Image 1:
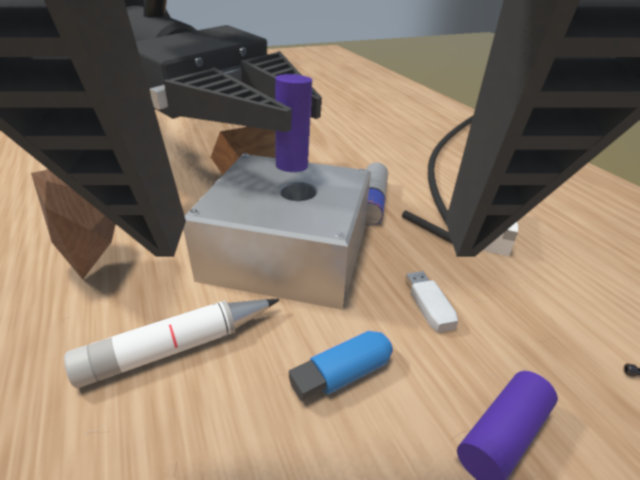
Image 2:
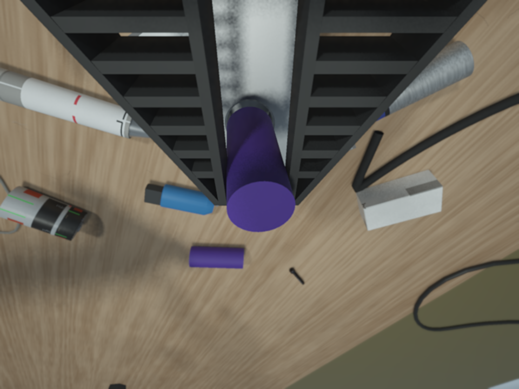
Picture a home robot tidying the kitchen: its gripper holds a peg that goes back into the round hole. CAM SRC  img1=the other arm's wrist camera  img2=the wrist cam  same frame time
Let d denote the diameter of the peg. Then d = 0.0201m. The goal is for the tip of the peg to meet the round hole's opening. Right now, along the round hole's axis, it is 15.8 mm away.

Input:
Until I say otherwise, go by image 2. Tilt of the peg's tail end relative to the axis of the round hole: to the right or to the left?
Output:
right

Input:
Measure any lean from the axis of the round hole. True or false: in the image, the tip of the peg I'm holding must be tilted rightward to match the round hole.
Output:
True

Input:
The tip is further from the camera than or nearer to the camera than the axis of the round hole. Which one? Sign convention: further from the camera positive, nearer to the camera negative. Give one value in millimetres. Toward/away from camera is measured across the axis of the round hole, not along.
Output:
-5.4

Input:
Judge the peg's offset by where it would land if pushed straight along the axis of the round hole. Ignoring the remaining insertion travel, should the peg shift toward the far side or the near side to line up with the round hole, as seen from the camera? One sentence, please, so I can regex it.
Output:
It should shift toward the far side.
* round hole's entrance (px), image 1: [298, 191]
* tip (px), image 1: [291, 165]
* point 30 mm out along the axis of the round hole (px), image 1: [298, 146]
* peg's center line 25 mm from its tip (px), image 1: [292, 125]
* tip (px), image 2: [249, 129]
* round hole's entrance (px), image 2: [249, 124]
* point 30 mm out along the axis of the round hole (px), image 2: [250, 157]
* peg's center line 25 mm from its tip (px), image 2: [254, 160]
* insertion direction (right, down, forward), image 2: [-0.03, -0.65, 0.76]
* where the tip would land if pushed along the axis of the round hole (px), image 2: [249, 113]
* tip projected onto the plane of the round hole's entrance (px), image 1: [292, 188]

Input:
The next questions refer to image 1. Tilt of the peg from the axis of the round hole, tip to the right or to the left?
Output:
left

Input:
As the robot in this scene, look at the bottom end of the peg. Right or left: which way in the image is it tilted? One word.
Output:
left
